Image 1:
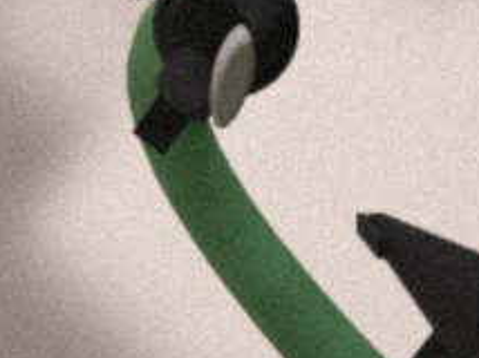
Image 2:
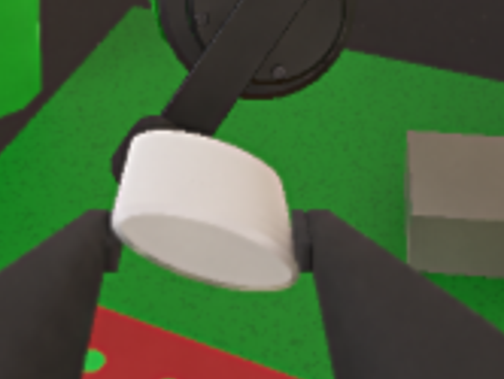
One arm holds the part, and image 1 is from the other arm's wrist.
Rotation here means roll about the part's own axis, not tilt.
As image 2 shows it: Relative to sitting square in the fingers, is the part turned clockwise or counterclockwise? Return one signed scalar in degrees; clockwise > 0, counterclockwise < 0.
17.6
